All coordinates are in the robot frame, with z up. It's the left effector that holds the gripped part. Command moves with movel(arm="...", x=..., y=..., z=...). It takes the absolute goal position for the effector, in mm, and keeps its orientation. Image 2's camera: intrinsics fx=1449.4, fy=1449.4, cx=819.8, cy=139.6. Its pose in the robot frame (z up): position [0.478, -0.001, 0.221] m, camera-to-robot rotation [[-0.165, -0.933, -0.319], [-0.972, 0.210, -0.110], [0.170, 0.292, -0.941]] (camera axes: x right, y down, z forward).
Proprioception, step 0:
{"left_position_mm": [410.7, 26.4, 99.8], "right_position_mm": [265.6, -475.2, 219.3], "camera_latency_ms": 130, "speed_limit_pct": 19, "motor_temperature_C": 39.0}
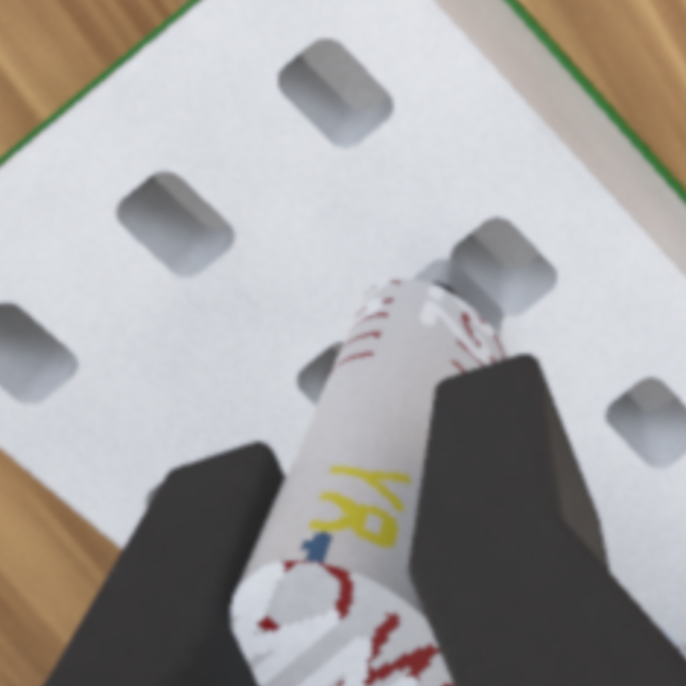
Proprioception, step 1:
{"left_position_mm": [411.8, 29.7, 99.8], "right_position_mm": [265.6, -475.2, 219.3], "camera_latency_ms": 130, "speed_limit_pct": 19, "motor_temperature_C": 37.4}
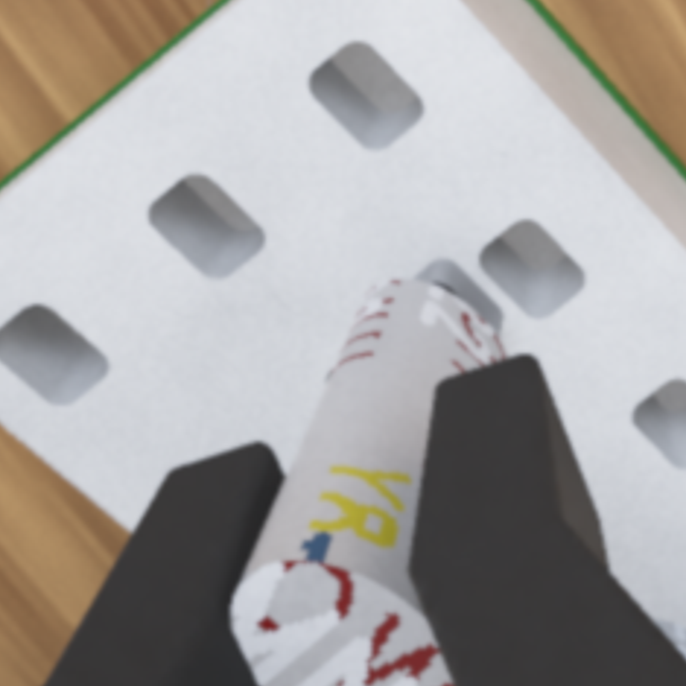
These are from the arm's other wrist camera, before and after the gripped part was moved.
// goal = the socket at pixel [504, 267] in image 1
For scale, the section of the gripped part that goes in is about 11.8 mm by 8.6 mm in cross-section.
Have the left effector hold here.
movel(arm="left", x=411.8, y=29.7, z=99.8)
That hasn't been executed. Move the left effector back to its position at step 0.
movel(arm="left", x=410.7, y=26.4, z=99.8)
